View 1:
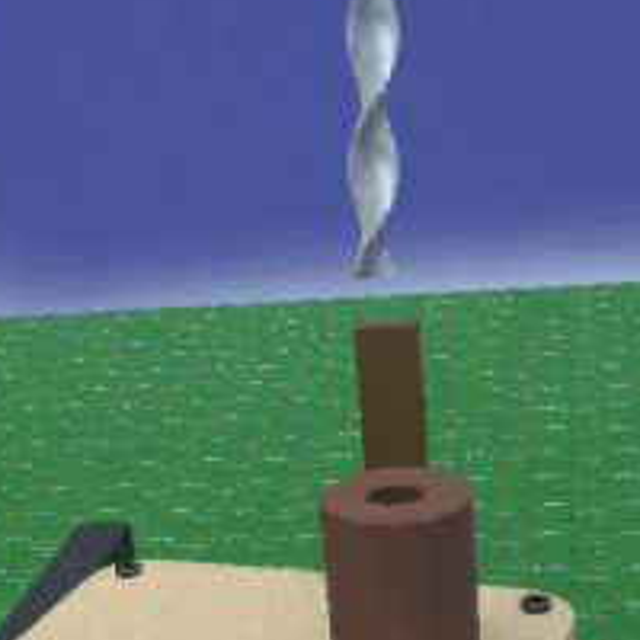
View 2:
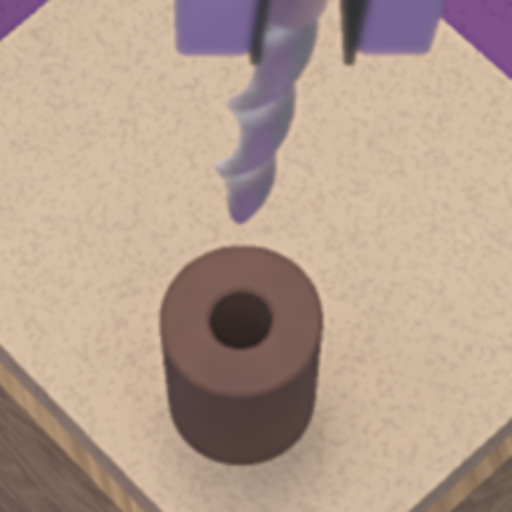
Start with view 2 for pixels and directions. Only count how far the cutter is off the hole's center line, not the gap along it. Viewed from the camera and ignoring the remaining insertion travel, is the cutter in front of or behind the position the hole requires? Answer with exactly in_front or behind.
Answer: behind
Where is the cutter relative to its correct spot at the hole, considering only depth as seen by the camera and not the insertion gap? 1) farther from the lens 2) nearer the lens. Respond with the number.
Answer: 1
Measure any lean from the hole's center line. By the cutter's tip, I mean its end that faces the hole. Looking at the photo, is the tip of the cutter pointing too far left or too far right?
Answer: It's pointing too far left.
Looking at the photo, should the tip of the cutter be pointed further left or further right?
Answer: It should be pointed further right.
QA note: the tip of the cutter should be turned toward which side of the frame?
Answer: Right
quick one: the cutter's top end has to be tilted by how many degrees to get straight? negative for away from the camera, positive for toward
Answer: -8°
